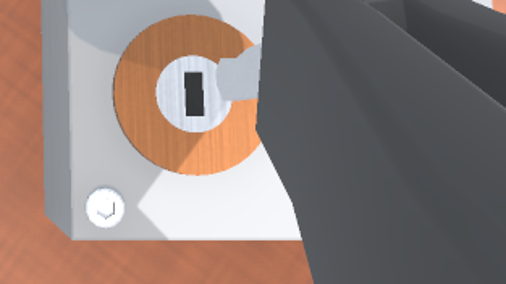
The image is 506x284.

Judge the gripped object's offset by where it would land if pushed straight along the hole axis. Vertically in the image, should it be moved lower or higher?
Lower

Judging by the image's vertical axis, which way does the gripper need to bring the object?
Down

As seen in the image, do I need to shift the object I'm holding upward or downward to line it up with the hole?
downward
